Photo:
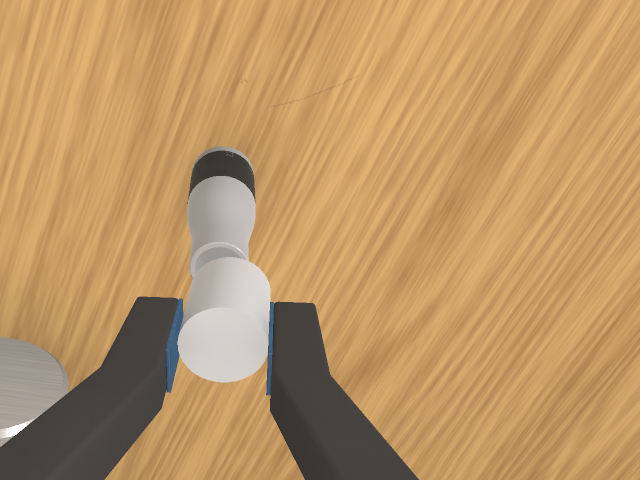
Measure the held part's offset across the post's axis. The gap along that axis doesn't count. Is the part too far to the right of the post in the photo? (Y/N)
Y
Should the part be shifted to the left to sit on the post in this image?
Yes
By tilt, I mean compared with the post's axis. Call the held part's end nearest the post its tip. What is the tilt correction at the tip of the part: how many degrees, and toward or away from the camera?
3° toward the camera
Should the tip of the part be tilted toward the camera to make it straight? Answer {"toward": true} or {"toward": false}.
{"toward": true}
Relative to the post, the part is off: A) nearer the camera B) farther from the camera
B
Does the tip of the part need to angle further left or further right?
Further left
